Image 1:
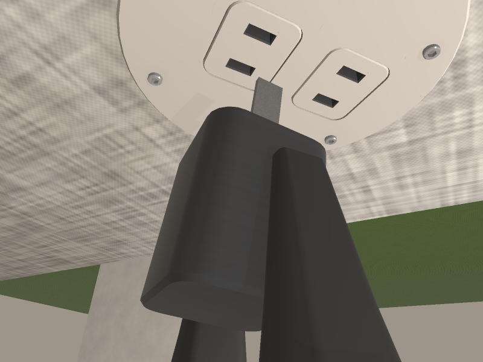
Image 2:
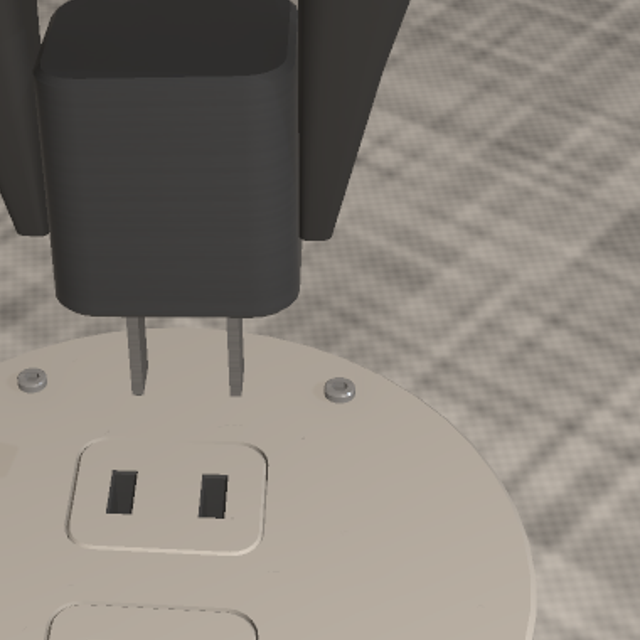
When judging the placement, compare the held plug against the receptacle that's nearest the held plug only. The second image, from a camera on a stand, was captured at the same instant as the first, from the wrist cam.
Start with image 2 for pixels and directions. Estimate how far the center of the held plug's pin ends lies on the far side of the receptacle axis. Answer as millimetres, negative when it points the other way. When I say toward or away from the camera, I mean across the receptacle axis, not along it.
-1
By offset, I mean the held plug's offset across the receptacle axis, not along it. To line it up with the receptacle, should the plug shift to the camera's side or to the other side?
the other side
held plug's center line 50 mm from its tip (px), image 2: (167, 36)
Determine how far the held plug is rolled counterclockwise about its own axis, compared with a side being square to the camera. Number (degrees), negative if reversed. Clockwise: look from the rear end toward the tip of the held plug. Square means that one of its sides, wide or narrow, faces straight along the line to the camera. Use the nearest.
-6
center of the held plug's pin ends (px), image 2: (188, 383)
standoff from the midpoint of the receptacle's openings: 21 mm
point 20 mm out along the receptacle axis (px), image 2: (160, 386)
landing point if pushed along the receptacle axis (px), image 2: (194, 499)
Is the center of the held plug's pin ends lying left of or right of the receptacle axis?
right
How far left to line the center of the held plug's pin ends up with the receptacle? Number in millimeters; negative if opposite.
4
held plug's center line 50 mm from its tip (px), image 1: (223, 308)
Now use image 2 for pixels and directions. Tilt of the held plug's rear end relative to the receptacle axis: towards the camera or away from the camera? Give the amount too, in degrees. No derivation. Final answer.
away, 6 deg
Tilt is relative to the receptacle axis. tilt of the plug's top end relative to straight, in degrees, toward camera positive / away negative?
-6°
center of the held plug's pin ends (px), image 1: (257, 100)
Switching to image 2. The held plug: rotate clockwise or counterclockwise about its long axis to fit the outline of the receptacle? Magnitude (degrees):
0 deg
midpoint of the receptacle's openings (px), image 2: (167, 493)
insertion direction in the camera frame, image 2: [0.09, 0.80, 0.59]
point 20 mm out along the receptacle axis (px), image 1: (247, 104)
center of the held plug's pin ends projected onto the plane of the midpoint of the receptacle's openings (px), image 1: (258, 42)
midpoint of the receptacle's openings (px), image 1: (249, 51)
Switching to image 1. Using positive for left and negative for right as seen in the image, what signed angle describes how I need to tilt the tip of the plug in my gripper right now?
6°
